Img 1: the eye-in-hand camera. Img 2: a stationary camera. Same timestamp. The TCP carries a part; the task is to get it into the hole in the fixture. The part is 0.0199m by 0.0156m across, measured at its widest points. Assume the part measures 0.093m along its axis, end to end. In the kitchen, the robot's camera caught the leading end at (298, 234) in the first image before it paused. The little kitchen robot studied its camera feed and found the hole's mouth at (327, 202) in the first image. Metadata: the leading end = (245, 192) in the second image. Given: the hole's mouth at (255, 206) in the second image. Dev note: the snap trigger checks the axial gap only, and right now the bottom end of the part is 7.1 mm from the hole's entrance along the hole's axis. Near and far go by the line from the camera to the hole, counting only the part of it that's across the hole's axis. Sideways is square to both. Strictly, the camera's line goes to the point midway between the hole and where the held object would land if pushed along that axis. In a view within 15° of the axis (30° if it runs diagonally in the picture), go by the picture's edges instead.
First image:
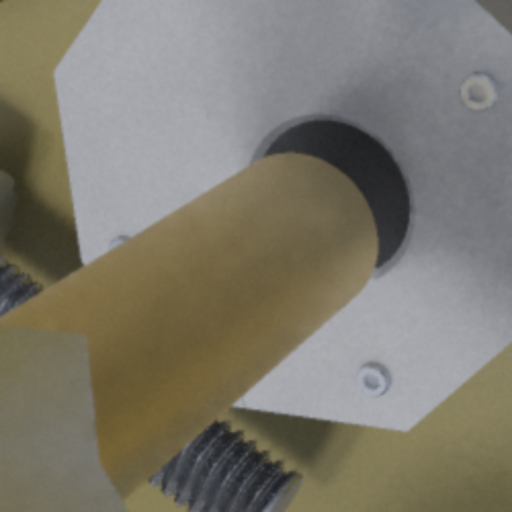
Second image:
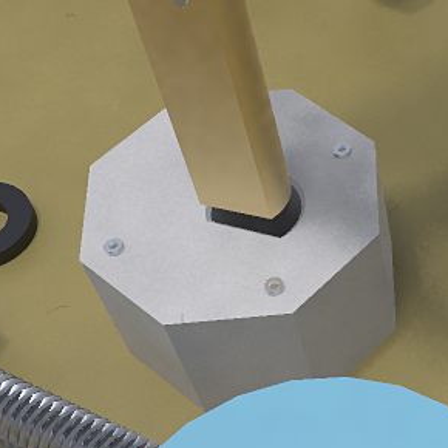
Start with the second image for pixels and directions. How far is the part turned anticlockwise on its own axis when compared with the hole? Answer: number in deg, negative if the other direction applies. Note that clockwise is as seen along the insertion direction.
+2
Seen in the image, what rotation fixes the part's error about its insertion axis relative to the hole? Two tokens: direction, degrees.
clockwise 2
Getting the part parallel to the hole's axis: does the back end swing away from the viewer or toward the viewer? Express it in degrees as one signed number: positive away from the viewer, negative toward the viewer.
-1
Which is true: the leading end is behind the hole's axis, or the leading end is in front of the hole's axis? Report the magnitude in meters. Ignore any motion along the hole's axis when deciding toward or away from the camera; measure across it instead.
In front, 0.001 m
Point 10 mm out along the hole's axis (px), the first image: (291, 229)
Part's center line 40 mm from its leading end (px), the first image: (121, 364)
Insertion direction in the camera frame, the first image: [0.55, -0.34, 0.76]
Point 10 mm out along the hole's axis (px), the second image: (246, 177)
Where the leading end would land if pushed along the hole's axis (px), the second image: (252, 212)
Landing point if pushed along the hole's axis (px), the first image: (323, 215)
